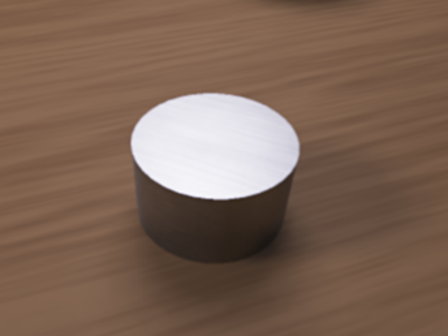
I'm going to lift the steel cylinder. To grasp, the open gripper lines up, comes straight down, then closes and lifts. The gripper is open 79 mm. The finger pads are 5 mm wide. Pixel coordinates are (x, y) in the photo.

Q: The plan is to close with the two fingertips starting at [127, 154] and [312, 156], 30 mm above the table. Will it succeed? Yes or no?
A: Yes
